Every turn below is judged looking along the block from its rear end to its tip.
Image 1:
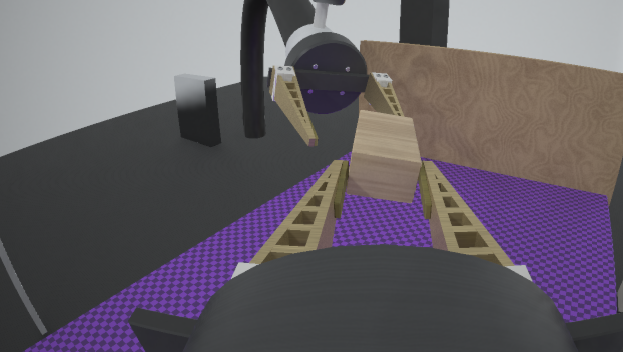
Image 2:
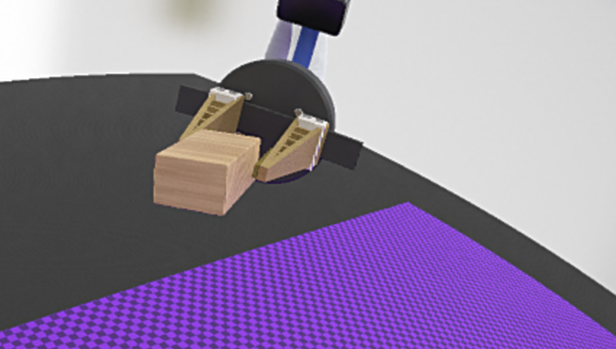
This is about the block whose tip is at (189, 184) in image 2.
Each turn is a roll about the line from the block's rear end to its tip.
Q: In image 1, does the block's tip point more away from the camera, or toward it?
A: Away

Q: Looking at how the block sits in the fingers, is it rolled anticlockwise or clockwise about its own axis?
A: Clockwise

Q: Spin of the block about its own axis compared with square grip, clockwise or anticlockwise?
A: Clockwise
